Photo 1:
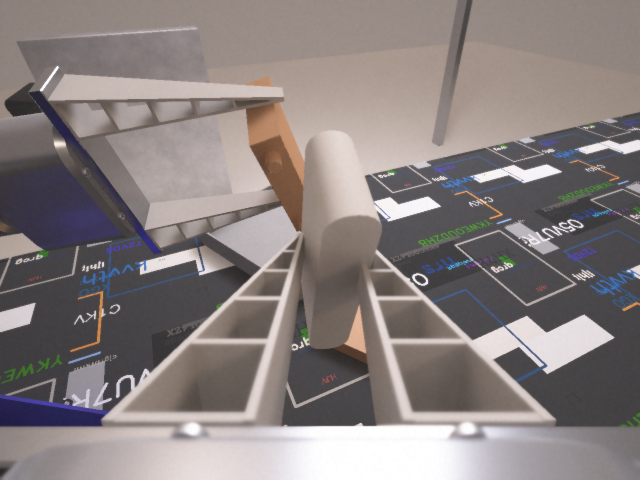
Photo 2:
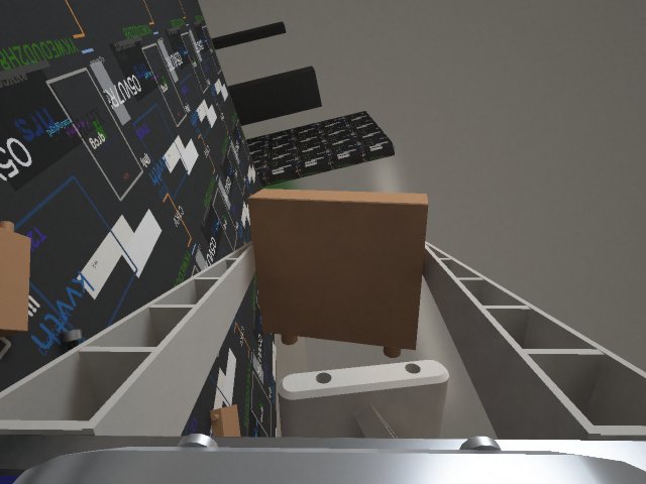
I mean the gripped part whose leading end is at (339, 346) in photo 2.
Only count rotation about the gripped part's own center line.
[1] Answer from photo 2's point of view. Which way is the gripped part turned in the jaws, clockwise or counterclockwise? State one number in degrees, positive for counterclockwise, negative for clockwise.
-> -11
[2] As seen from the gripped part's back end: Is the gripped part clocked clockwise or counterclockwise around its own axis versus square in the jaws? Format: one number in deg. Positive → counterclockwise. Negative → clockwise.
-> -11
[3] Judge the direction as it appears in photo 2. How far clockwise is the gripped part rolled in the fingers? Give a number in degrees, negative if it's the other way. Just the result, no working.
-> 11
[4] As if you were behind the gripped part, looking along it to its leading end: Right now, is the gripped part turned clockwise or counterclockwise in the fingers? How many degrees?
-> clockwise, 11°
